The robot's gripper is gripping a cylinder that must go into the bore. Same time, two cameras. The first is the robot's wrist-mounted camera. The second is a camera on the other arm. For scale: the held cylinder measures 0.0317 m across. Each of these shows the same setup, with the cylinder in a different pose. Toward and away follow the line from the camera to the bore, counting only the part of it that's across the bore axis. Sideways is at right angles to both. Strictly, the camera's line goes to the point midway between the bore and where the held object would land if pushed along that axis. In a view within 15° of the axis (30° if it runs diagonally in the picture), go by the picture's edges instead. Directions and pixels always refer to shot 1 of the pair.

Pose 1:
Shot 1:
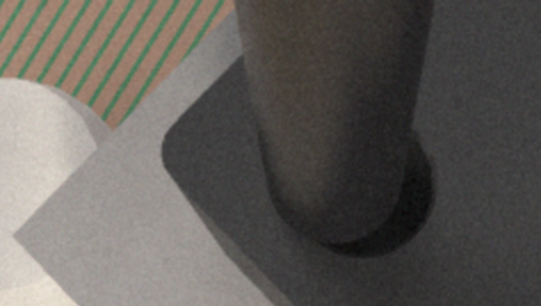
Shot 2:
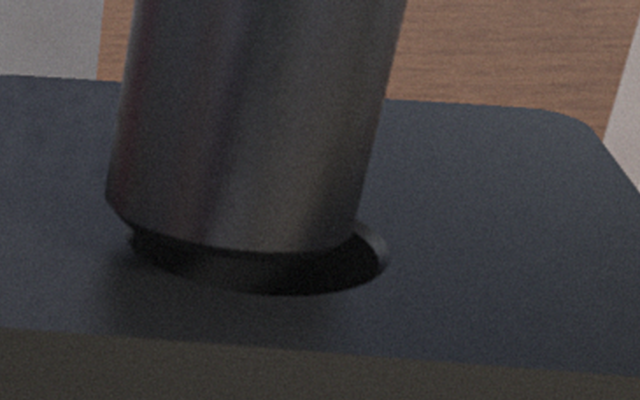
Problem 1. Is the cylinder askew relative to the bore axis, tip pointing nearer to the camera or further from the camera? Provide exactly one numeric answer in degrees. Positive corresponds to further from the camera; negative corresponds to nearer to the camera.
0

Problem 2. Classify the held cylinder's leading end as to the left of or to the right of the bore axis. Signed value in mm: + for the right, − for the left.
-6.5

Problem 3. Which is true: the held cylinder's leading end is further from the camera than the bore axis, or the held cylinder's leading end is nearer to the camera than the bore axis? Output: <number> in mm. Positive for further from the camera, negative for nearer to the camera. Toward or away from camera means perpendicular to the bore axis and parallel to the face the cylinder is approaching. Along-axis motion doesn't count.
1.7

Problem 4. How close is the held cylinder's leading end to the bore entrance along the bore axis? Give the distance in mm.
3.9 mm

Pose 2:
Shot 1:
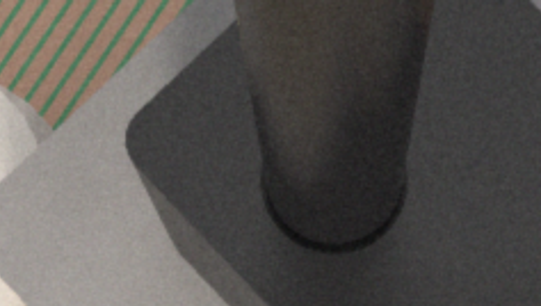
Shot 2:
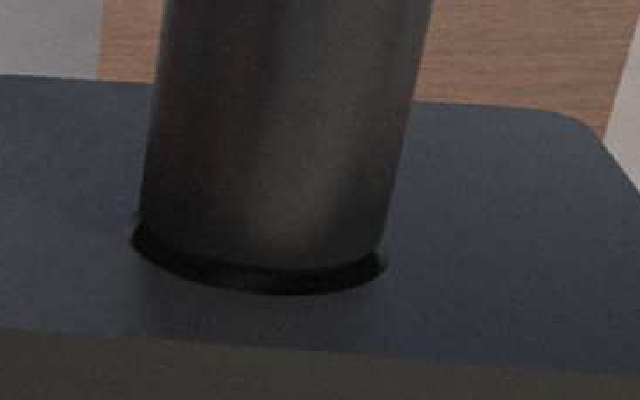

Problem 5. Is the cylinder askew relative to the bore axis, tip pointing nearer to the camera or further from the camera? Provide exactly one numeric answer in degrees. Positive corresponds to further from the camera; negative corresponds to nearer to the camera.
0

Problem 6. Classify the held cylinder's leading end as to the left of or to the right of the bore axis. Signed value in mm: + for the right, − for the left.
0.0

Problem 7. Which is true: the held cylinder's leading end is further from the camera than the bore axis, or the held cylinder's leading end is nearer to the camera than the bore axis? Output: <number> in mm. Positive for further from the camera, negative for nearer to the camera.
0.0

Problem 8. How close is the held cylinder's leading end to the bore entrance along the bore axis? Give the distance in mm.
1.3 mm

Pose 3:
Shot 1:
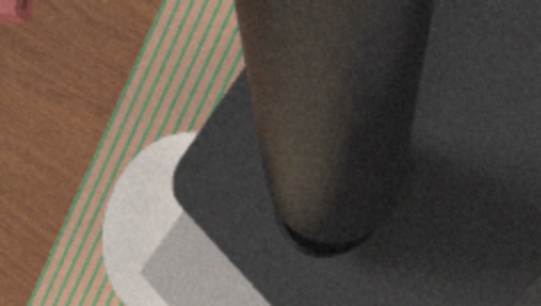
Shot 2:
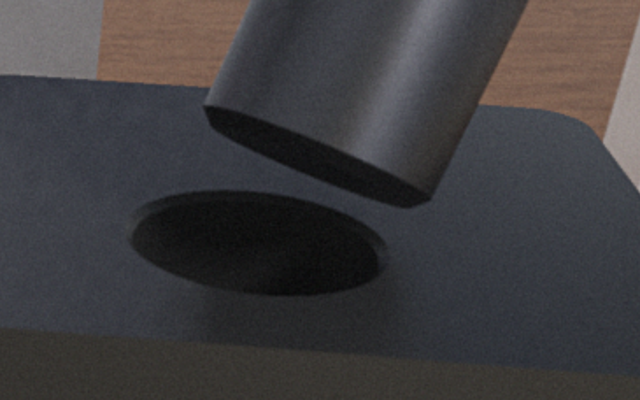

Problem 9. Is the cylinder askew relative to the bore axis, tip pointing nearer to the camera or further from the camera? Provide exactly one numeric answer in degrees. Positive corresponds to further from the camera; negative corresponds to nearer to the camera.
23

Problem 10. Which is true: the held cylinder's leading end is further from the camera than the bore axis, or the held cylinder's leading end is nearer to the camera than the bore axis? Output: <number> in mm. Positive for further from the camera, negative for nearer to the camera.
-5.9

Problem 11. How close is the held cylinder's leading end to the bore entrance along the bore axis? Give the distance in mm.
9.5 mm

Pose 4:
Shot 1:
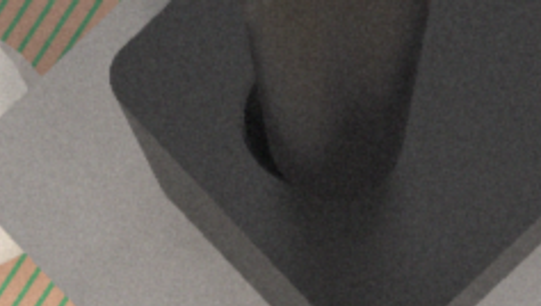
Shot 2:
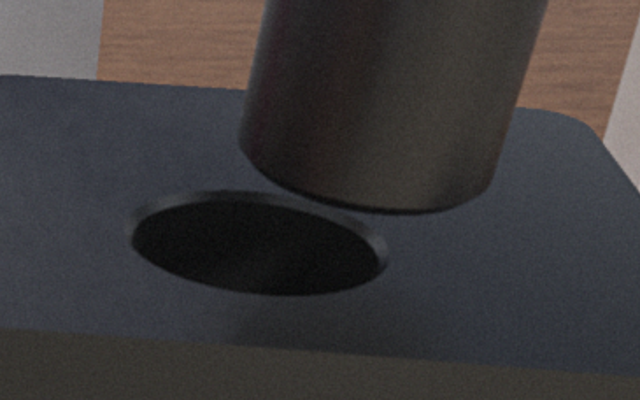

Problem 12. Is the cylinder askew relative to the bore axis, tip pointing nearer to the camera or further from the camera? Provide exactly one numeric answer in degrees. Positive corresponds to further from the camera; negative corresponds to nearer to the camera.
4

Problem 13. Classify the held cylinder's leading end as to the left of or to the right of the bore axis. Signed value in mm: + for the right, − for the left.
6.1

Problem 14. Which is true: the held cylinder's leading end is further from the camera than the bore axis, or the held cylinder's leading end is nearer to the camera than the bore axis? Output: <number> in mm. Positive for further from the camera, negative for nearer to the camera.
-9.4

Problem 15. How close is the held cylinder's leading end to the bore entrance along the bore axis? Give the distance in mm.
11.4 mm
